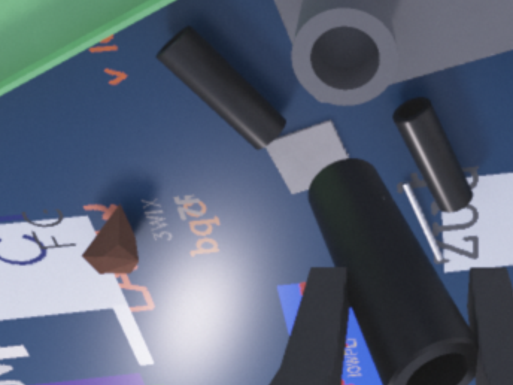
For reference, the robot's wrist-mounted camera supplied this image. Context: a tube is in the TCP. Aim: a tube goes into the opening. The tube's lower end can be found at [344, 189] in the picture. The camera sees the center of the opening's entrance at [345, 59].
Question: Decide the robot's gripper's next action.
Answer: Tilt the tube's tail end 17 deg left, pivoting on its tip. Shift the tube 11 mm to the near side. Then push it straight in.

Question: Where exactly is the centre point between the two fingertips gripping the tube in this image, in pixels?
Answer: [408, 287]

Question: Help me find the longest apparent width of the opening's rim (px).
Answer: 70

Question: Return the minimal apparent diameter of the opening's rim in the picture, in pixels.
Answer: 63

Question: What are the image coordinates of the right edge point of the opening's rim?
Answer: [379, 60]

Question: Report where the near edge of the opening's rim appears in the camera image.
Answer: [345, 26]

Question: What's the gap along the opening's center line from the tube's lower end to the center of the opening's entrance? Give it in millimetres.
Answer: 66 mm

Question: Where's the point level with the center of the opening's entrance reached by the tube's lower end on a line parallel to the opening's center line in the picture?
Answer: [345, 86]

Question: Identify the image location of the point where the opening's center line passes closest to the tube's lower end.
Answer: [343, 156]
